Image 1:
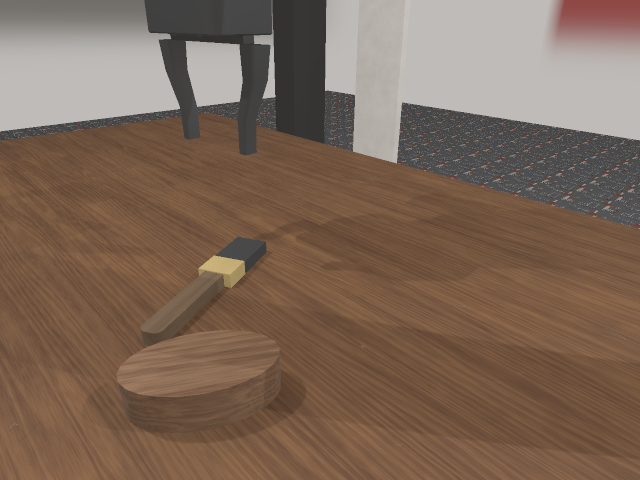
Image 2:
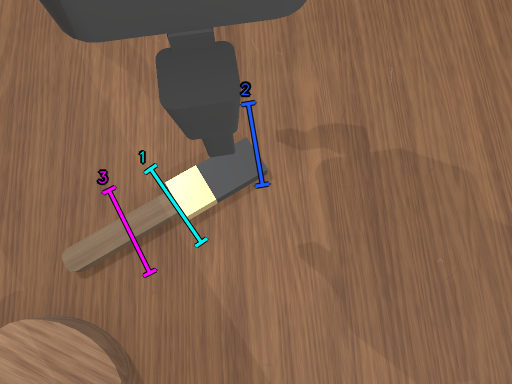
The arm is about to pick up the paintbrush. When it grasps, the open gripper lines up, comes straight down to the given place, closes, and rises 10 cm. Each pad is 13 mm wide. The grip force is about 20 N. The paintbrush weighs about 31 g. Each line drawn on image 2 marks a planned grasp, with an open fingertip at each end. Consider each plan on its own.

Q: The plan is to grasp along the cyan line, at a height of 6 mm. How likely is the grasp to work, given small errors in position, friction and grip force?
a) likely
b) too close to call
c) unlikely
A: a

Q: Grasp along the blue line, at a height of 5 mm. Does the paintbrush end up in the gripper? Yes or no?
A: No
